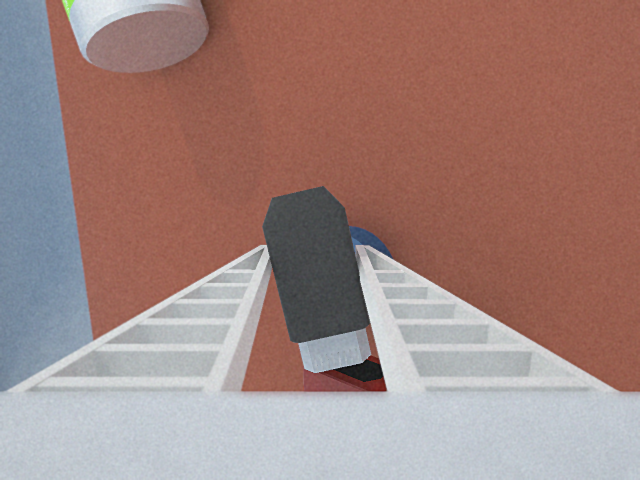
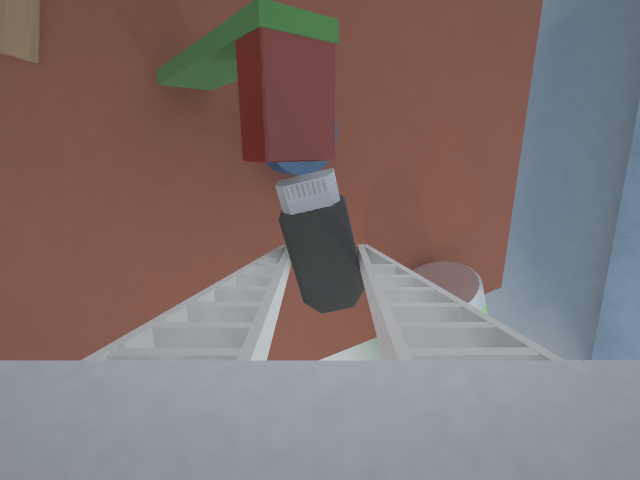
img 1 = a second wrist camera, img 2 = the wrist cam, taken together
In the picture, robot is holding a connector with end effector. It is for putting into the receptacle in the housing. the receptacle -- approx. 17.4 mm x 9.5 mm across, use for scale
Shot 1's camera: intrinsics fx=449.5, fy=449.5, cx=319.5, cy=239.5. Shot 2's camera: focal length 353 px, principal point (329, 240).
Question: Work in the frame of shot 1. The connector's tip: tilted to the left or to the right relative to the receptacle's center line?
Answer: Right
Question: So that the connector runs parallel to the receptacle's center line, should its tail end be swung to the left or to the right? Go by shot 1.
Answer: Right
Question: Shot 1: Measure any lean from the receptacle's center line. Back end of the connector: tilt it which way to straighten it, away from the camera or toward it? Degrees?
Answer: Toward the camera, 9°
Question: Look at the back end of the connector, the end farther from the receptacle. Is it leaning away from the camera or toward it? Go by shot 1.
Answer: Away
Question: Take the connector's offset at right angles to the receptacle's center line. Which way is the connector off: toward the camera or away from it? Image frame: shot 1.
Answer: Toward the camera, 5 mm.
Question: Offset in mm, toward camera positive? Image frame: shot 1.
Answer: 5 mm
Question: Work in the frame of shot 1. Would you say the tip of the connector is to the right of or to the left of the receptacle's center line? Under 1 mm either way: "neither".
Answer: Left
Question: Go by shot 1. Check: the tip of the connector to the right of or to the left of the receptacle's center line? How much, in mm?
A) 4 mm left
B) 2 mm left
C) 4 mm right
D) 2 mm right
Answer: A
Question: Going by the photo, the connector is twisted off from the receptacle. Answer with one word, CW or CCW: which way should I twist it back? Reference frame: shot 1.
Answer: CW
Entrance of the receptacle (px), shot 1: (353, 365)
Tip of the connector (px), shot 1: (337, 361)
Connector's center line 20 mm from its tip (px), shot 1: (320, 285)
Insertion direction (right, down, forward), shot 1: [0.01, 0.96, 0.28]
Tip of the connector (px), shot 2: (304, 177)
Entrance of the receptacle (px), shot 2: (289, 161)
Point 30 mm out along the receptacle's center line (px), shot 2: (293, 258)
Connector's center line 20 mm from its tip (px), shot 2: (320, 240)
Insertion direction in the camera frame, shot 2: [-0.01, -0.97, -0.25]
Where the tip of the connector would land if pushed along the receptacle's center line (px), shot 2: (304, 161)
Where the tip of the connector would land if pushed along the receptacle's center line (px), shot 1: (337, 376)
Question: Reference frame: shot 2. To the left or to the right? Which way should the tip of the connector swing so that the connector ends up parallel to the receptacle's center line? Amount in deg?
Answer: 13° right
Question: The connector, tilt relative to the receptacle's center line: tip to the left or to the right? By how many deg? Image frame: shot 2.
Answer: 13° left
